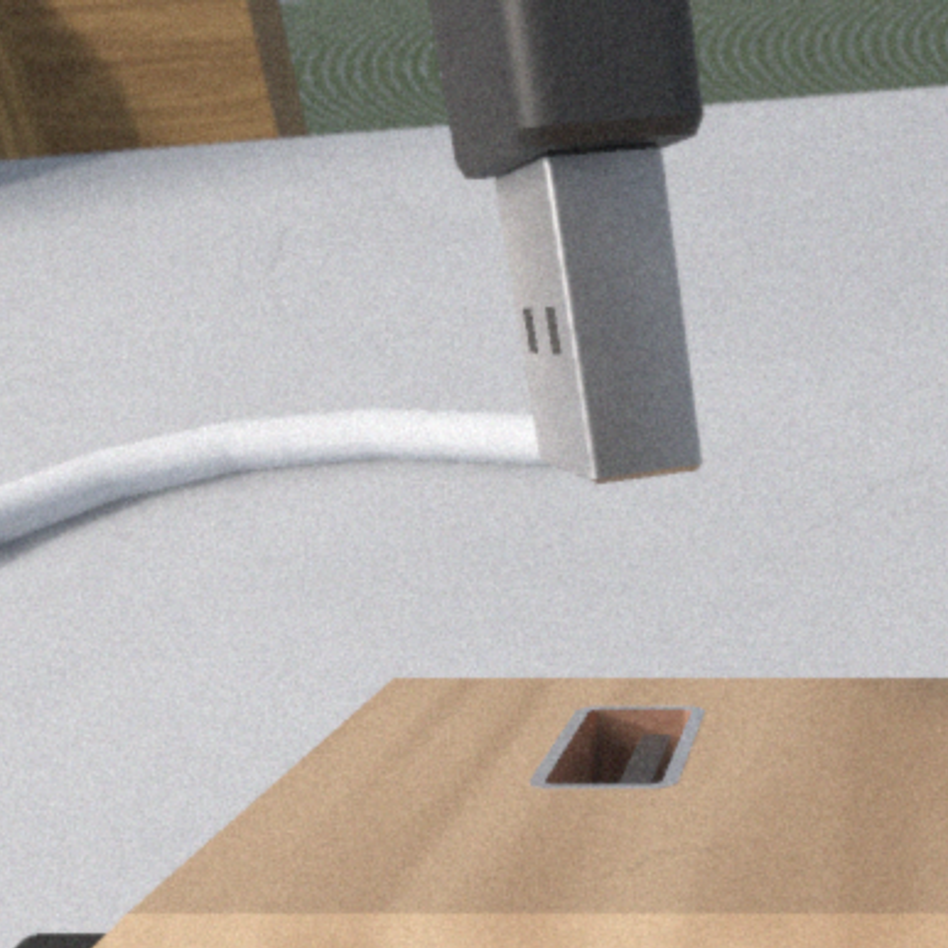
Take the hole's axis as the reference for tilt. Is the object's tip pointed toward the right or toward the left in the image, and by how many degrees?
Toward the right, 6°
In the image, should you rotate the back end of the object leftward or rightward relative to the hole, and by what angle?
Rightward, 6°
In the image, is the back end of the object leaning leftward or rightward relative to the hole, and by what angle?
Leftward, 6°
